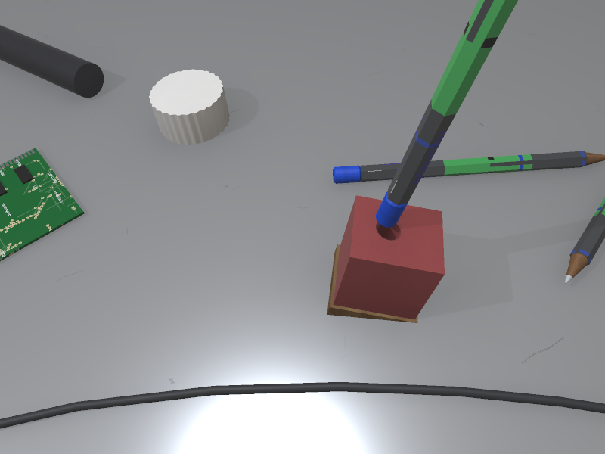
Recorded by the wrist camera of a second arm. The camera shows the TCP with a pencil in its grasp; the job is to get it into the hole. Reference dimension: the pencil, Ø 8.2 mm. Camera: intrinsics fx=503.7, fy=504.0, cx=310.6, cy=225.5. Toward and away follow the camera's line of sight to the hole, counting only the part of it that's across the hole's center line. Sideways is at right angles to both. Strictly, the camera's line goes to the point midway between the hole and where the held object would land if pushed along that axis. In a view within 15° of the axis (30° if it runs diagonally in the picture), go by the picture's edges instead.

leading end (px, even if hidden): (385, 220)
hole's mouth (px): (389, 229)
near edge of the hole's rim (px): (386, 237)
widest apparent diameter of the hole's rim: 24 px
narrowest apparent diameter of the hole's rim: 18 px
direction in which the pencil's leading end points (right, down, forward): [-0.19, 0.59, 0.79]
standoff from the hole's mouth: 0.3 mm
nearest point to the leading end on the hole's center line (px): (389, 228)
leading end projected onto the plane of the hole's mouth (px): (385, 220)
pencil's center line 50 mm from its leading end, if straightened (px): (428, 114)
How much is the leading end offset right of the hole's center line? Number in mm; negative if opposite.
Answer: -2.6
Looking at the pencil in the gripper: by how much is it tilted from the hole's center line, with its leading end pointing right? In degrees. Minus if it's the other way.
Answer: -3
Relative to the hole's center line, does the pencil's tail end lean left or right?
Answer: right
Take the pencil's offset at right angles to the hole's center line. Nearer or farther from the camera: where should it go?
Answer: nearer
